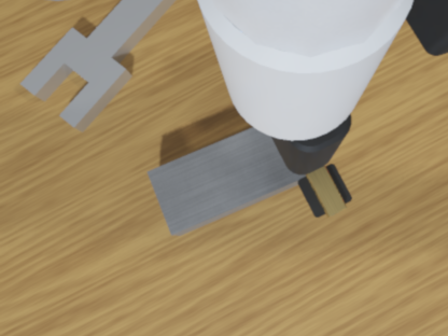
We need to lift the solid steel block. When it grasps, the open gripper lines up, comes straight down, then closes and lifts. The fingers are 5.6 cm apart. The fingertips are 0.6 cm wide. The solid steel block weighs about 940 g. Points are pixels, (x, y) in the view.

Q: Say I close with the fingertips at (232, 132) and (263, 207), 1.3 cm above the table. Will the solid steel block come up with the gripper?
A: Yes.
